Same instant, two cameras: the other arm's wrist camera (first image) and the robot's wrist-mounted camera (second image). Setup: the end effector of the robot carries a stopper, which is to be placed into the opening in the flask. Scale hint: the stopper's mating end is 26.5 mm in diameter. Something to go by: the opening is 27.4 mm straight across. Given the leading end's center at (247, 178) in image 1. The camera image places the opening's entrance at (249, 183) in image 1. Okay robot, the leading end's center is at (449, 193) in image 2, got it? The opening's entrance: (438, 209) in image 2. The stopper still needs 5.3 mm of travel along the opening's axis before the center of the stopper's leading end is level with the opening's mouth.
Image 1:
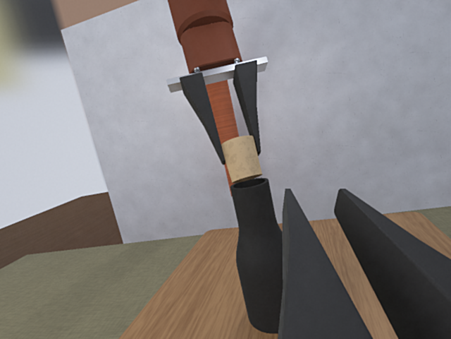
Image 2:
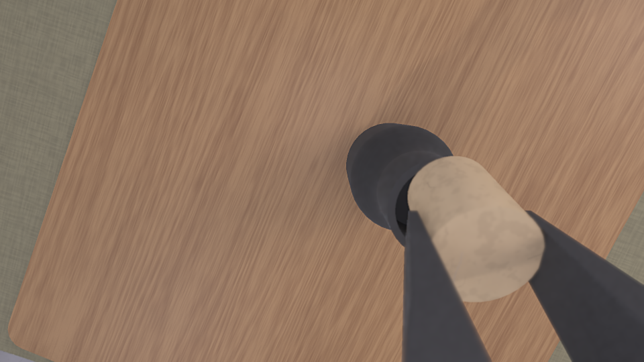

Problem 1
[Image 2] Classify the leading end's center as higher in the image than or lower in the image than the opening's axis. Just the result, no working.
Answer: higher

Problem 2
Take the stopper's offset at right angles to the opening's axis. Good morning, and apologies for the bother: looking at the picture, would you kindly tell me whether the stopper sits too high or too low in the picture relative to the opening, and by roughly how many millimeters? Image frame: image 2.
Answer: Too high, by 6.1 mm

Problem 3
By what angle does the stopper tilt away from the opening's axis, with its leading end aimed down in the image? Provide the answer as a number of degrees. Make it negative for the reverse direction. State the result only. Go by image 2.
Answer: -18

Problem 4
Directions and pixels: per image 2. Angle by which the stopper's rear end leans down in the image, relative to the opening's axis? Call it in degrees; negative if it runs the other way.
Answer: 18

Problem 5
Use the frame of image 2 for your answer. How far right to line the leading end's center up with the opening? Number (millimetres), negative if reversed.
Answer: -1.7

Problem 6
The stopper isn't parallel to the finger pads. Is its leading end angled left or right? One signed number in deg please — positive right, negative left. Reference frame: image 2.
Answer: 0
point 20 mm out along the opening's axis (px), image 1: (244, 159)
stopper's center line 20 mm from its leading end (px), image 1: (240, 155)
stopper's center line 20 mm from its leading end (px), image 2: (469, 230)
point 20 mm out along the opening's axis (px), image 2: (456, 225)
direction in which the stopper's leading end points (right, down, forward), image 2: [0.00, -0.45, 0.89]
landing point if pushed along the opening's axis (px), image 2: (444, 190)
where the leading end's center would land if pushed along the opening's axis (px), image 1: (248, 185)

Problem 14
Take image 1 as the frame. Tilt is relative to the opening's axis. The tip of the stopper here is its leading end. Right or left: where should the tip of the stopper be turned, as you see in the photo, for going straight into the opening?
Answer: left

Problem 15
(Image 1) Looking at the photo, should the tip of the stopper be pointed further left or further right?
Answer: It should be pointed further left.
